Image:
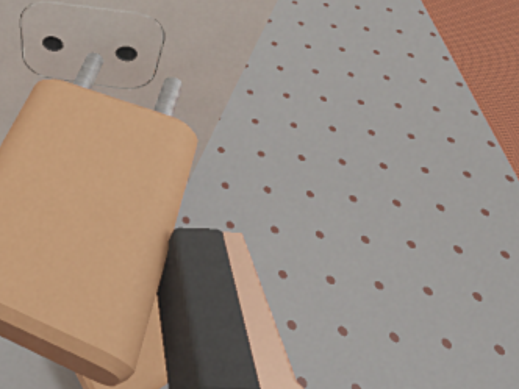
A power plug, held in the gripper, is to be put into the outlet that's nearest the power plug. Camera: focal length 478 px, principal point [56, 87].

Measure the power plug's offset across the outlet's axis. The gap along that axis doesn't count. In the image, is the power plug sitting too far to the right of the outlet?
Yes
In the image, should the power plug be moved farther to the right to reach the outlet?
No
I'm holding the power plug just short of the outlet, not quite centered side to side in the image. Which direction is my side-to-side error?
Rightward.
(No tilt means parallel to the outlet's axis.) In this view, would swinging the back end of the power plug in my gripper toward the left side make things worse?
Yes
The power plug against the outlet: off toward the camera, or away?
toward the camera
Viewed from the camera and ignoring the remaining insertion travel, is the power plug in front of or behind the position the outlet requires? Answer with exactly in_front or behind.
in_front
